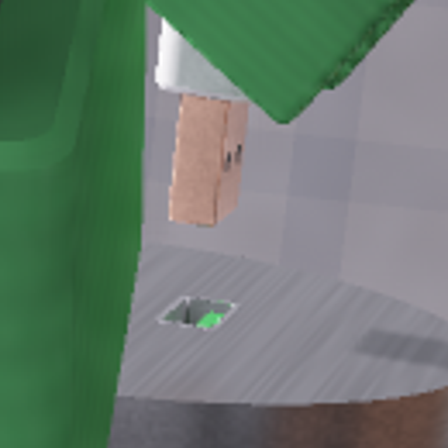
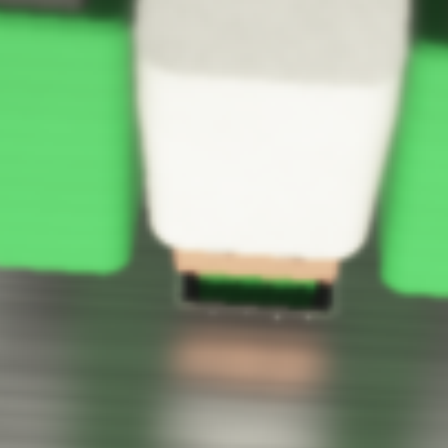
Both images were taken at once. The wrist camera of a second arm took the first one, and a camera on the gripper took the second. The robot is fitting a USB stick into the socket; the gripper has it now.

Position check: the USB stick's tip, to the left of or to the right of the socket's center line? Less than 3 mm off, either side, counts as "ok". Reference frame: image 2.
ok
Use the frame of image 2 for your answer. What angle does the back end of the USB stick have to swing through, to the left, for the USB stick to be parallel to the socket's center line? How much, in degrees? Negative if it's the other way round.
0
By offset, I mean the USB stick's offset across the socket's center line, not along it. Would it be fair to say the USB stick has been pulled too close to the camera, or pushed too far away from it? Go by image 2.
pulled
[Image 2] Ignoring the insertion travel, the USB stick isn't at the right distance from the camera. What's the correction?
Move it farther from the camera.
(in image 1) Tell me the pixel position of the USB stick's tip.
[203, 214]
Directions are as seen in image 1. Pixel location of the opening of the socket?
[199, 312]
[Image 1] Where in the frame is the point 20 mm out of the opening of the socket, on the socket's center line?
[222, 103]
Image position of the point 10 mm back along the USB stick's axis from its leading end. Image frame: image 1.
[214, 109]
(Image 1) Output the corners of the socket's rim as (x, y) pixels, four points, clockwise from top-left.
[161, 320], [187, 297], [235, 305], [211, 328]
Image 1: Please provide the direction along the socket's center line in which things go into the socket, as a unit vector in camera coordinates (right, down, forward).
[-0.14, 0.94, 0.30]
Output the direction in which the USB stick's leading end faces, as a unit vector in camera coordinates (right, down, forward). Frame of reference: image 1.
[-0.14, 0.94, 0.30]
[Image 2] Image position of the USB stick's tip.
[257, 248]
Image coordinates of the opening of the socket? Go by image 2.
[257, 279]
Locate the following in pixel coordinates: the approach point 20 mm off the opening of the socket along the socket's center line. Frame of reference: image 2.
[264, 188]
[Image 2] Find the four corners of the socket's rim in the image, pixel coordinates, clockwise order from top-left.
[184, 246], [334, 257], [331, 312], [180, 302]
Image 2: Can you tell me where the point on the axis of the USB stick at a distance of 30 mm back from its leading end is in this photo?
[269, 76]
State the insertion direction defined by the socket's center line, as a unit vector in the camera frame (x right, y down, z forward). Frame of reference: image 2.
[-0.07, 0.32, 0.95]
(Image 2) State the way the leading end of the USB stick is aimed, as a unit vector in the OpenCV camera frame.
[-0.07, 0.32, 0.95]
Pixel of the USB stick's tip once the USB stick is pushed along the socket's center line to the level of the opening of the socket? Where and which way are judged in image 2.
[254, 287]
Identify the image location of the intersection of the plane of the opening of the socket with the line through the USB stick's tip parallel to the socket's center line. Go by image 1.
[192, 310]
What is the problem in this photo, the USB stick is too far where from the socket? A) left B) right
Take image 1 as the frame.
A
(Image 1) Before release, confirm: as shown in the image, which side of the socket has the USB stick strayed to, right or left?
Left
